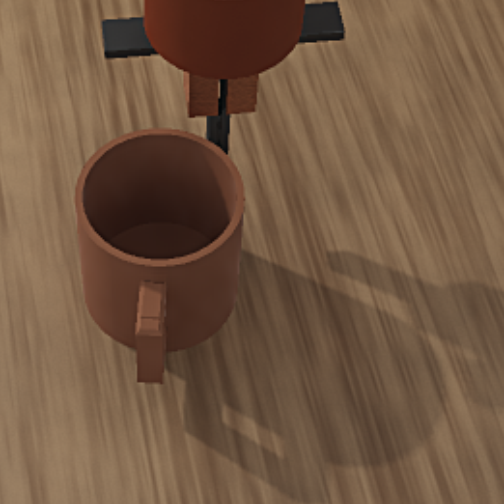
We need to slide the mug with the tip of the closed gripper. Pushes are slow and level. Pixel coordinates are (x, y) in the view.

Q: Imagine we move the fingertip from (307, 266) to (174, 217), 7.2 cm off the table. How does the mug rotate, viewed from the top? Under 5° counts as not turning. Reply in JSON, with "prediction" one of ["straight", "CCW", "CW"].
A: {"prediction": "straight"}

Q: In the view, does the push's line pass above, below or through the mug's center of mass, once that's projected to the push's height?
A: Through it

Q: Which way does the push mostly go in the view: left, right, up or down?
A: left
